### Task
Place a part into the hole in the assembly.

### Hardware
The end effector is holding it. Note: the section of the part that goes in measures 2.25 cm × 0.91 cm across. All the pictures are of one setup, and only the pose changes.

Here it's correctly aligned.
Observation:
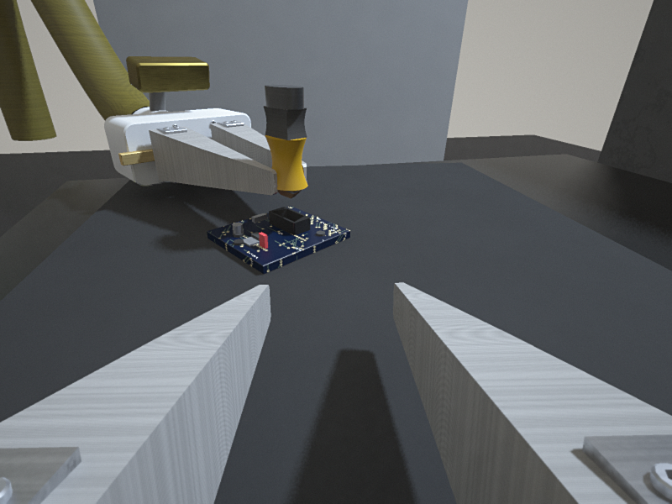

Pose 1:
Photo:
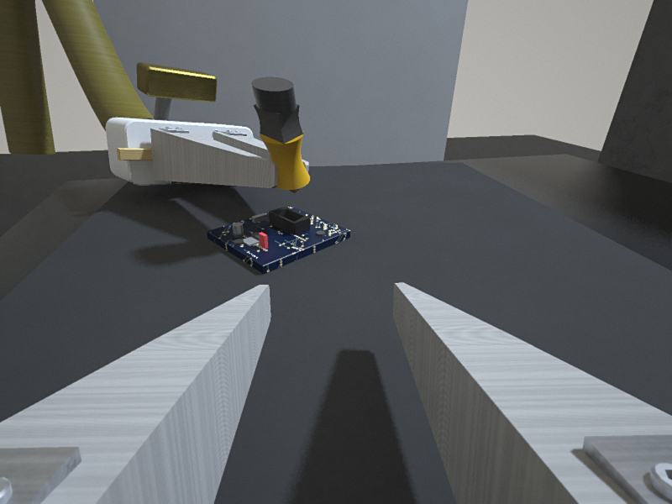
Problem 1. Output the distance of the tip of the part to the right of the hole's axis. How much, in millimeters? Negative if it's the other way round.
2.6
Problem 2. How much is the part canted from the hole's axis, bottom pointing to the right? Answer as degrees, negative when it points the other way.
7
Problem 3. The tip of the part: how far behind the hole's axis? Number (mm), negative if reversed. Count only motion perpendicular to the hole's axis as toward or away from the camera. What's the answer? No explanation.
-0.7
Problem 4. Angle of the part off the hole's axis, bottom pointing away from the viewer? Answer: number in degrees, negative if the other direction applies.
15
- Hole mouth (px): [289, 214]

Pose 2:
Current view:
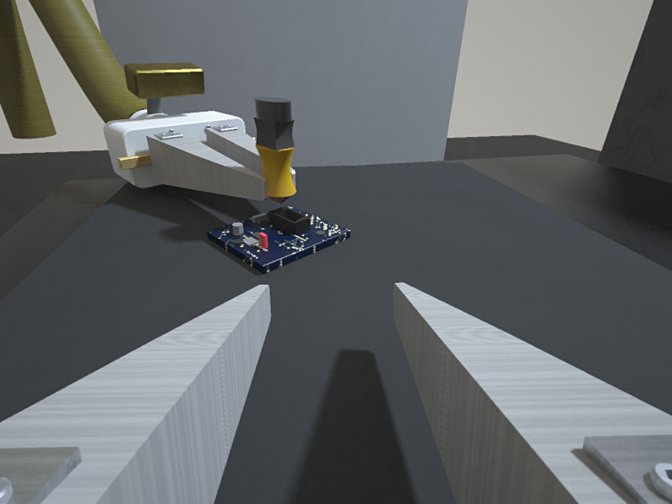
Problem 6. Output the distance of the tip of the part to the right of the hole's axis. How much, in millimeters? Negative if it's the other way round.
-7.3
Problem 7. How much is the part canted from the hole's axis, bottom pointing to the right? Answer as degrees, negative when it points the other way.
0
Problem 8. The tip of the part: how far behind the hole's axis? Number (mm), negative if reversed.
14.6
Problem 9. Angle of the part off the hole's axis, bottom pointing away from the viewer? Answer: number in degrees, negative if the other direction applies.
1
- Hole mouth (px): [289, 214]

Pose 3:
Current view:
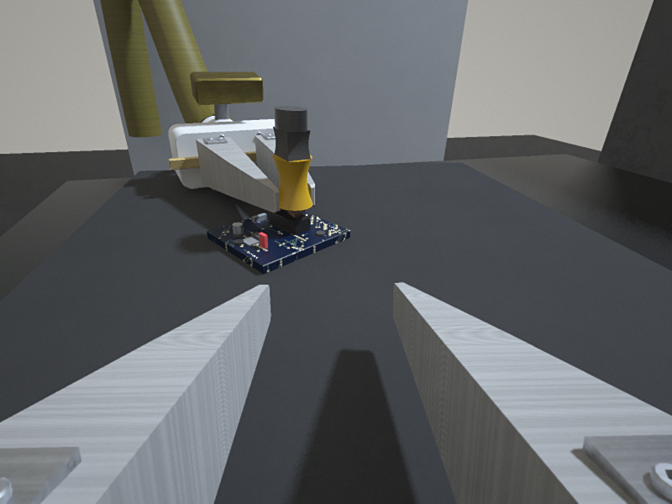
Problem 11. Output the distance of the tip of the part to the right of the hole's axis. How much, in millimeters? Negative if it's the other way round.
3.6
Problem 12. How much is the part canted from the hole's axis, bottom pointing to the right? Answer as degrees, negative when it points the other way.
0
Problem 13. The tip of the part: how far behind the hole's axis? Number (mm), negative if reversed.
-4.4
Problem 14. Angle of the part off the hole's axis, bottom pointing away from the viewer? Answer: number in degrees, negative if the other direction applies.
-1
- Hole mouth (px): [289, 214]

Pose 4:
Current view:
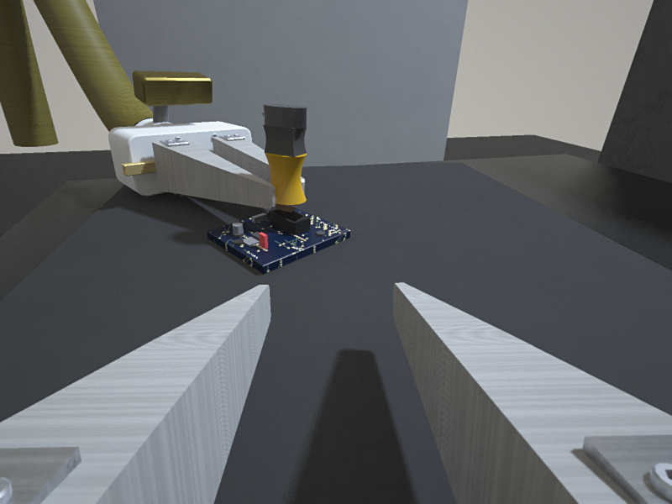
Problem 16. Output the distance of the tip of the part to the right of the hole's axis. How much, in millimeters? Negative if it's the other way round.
-1.8
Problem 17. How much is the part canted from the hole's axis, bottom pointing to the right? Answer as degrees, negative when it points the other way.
-2
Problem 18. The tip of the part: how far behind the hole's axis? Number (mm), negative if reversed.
4.1
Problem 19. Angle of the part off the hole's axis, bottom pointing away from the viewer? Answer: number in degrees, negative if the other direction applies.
-1
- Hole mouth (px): [289, 214]

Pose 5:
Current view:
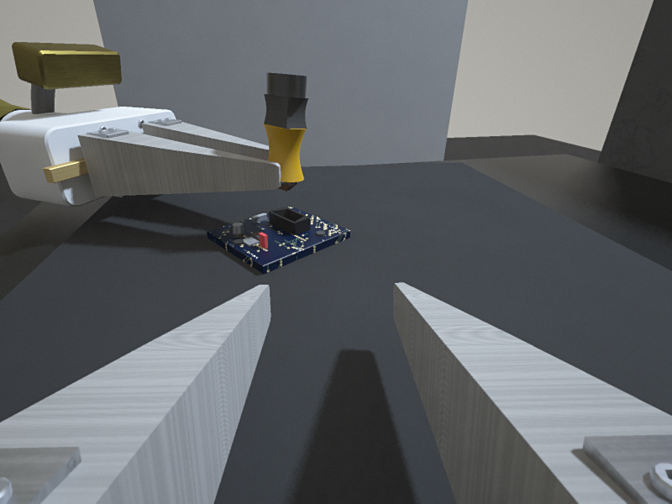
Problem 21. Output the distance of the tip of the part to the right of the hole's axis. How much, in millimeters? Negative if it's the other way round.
-3.2
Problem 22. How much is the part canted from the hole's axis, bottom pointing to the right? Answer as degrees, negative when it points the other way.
-4
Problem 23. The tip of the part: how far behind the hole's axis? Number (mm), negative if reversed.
-4.8
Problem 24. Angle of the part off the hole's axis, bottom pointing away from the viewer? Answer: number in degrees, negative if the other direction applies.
-3
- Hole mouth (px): [289, 214]

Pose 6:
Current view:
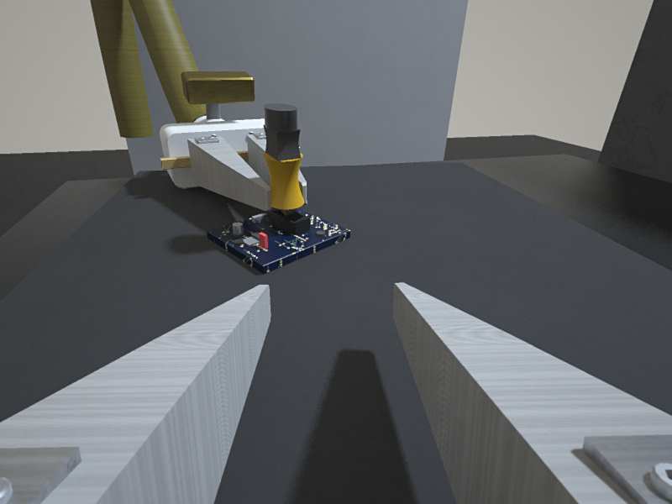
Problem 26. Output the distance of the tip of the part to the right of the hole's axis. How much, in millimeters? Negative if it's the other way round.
-2.0
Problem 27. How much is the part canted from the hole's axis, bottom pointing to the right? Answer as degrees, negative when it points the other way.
1
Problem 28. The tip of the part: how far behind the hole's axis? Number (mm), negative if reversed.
-1.4
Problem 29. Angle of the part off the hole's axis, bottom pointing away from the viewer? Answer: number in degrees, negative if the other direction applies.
2
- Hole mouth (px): [289, 214]

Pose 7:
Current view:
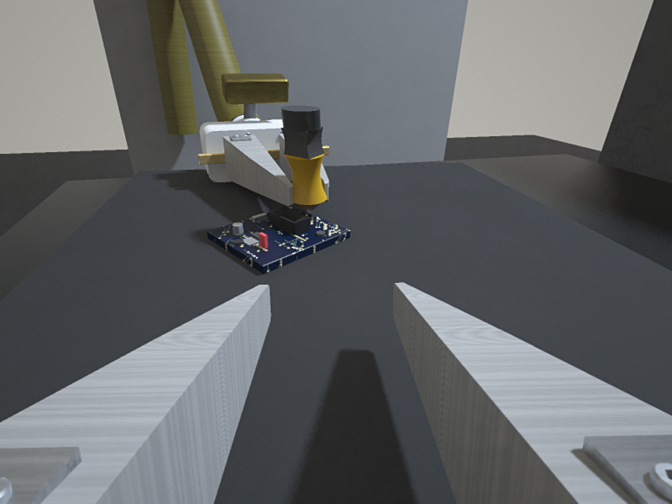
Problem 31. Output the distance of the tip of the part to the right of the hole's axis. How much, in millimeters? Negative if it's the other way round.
14.2
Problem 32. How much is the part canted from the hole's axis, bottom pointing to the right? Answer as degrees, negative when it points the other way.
4
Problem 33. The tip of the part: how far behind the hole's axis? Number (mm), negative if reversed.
10.4
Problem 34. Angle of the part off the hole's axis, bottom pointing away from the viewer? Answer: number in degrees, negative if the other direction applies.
3
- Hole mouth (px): [289, 214]
